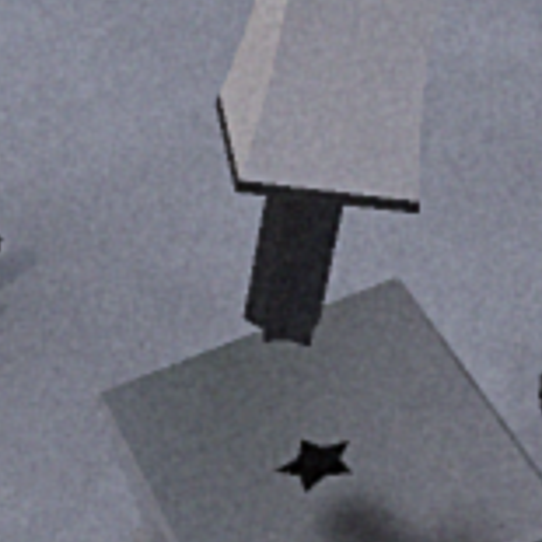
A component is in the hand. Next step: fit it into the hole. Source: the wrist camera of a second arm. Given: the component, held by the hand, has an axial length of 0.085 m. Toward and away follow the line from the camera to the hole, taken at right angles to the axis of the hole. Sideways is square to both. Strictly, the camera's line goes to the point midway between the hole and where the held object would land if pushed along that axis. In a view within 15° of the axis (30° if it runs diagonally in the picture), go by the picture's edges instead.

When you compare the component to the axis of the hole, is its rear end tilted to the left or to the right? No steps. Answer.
Right
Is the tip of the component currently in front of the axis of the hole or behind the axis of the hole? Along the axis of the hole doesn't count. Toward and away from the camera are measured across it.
Behind
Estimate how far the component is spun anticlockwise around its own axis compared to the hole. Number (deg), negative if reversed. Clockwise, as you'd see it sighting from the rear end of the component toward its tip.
-13
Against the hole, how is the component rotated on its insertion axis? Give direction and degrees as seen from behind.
Clockwise 13°
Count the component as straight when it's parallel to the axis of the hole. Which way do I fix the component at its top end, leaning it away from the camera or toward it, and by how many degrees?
Toward the camera, 5°
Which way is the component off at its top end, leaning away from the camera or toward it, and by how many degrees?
Away from the camera, 5°
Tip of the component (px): (282, 329)
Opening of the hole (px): (317, 463)
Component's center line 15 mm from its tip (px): (314, 163)
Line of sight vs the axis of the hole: 49 deg
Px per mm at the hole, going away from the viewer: 7.9
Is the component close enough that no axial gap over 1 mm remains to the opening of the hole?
No
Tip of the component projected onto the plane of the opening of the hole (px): (313, 428)
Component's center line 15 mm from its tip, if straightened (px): (235, 178)
